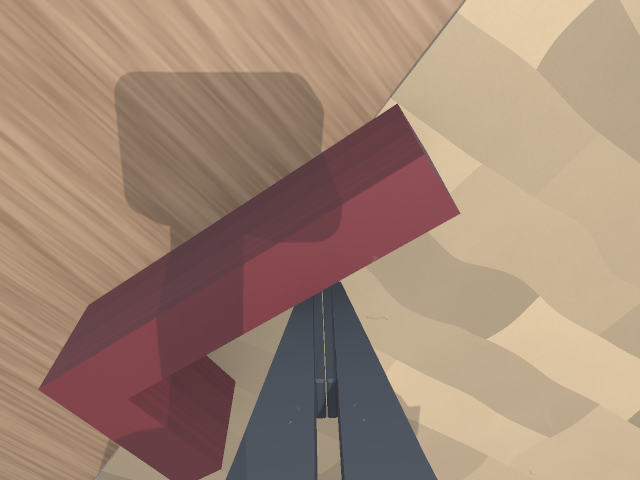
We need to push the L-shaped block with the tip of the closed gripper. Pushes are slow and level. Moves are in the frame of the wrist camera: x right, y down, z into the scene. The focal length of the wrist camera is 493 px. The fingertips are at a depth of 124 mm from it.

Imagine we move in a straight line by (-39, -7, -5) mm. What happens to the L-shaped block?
It slides, and turns counterclockwise by about 35° (seen from above).
